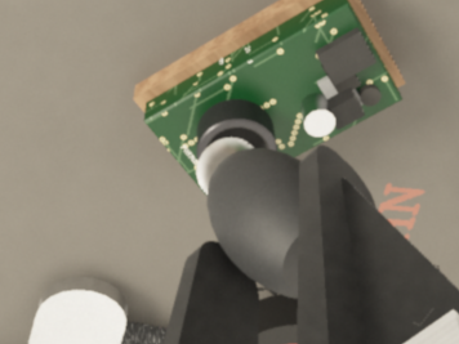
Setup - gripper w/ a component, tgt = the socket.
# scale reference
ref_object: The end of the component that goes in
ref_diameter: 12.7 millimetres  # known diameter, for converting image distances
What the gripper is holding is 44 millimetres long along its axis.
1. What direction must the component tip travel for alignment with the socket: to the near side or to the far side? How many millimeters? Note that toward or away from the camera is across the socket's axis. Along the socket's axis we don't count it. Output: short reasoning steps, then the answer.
Tip at [227, 168], socket at [237, 154]
Gap along the axis ≈ 24.1 mm
Pushed straight in, it lands at [223, 106]
Its miss has a component of 48.9 px to the near side
Scale that way ≈ 3.76 px/mm
Offset = 48.9 / 3.76 = 13.0 mm
So: Far side, 13.0 mm
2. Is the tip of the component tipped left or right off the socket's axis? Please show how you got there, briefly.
Tip at [227, 168]
30 mm back along its center line: [284, 225]
If it were straight, that would be at [234, 274]
The difference has a component of 53.3 px right
At about 6.32 px/mm, that's 53.3 / 6.32 = 8.4 mm
Its back end leans asin(8.4 / 30) = 16° that way, so its tip points left
So: Left
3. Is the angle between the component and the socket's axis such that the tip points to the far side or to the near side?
Far side
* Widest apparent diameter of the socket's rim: 60 px
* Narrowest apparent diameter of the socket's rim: 50 px
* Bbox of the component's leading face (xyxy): [197, 138, 256, 197]
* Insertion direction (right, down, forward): [-0.10, -0.55, 0.83]
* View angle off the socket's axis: 34 deg
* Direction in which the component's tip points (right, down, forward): [-0.37, -0.29, 0.88]
